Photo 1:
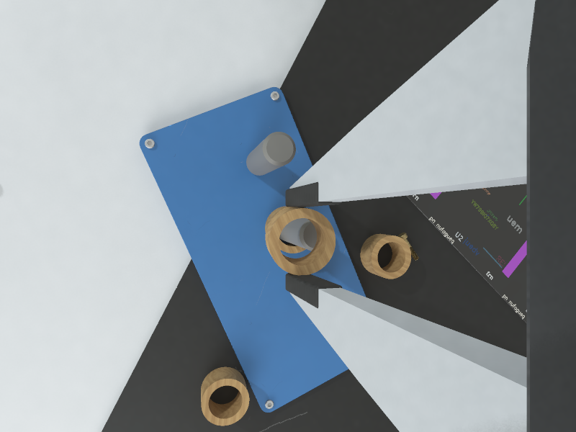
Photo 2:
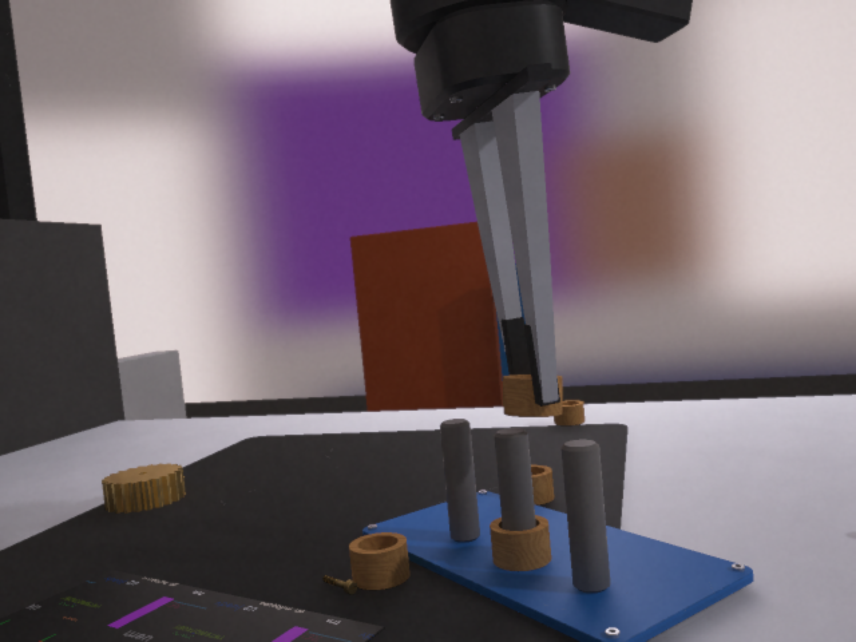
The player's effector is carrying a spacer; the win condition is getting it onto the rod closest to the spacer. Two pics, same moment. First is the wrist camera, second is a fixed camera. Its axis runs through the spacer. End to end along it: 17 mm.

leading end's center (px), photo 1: [295, 237]
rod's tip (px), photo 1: [316, 235]
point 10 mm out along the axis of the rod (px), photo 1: [323, 236]
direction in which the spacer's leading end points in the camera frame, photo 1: [-0.14, -0.07, 0.99]
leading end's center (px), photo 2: [532, 413]
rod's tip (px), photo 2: [510, 431]
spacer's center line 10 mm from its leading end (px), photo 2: [532, 391]
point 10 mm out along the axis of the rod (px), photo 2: [508, 408]
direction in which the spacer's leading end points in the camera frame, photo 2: [0.01, 1.00, 0.00]
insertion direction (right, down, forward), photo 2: [0.09, 0.99, 0.06]
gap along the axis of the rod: 6.3 mm
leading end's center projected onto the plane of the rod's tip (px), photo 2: [534, 427]
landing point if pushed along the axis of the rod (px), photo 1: [292, 235]

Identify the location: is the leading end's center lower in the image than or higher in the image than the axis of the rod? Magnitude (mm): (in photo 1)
3.1 mm lower

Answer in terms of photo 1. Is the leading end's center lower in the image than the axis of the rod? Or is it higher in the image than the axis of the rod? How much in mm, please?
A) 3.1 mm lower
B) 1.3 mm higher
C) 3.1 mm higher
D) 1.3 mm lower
A

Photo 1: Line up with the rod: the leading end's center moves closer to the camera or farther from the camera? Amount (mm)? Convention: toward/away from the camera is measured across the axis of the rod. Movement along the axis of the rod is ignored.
10.6 mm farther

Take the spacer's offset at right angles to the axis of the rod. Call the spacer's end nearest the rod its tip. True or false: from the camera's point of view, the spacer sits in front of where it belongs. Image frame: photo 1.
True

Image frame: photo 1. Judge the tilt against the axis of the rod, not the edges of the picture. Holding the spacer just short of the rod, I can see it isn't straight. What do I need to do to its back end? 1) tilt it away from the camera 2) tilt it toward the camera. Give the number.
1

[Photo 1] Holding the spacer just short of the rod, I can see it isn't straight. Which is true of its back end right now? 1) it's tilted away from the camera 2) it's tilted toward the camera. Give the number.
2

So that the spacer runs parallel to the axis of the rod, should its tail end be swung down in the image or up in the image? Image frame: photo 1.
up

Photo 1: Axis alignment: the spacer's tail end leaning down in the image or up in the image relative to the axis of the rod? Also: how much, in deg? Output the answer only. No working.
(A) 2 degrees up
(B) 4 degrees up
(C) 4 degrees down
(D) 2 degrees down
C

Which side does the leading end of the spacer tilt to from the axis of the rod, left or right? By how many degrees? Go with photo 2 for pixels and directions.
4 degrees left

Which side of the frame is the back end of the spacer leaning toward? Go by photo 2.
Right
